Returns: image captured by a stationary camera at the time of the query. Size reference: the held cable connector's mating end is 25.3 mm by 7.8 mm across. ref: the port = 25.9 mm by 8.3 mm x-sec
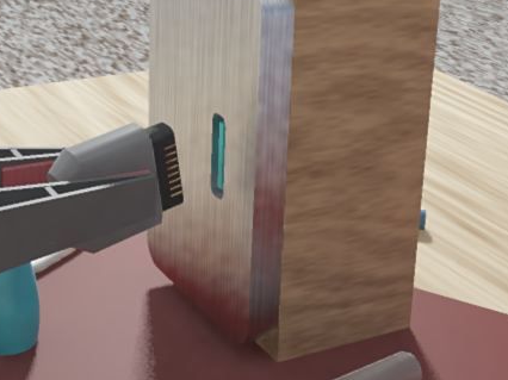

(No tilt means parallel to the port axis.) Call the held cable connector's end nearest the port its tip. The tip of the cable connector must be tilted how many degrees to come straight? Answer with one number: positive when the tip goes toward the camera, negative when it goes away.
+2.0°

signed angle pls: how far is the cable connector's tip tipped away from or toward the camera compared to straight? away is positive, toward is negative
+2.0°

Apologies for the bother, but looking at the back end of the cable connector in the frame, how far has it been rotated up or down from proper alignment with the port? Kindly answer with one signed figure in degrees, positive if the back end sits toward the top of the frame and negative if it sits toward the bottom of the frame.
-12.4°

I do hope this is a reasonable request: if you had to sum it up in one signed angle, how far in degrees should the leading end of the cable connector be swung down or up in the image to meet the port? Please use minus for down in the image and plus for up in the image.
-12.4°
